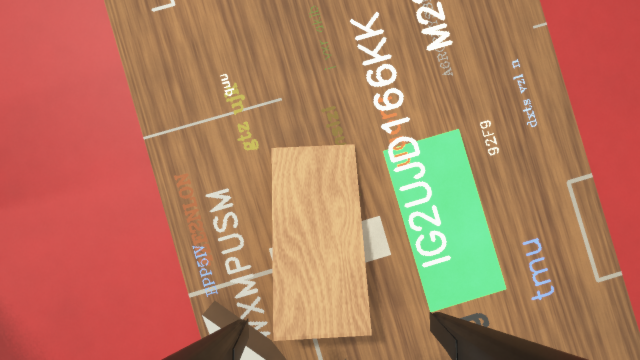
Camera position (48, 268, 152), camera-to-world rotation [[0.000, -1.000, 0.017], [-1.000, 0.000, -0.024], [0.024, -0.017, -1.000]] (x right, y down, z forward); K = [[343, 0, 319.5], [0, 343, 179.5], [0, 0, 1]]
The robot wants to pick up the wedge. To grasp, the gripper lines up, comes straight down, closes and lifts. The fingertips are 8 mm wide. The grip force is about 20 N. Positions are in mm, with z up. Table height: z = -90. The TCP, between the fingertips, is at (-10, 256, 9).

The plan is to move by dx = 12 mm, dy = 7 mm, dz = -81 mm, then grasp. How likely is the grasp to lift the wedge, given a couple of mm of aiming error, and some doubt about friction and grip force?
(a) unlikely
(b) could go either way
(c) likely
c

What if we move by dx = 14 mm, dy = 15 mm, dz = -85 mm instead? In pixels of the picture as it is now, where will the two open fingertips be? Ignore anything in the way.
(249, 253) and (363, 249)

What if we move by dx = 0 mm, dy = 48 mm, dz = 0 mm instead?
(129, 329) and (313, 322)

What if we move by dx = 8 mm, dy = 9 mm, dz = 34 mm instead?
(200, 347) and (439, 338)
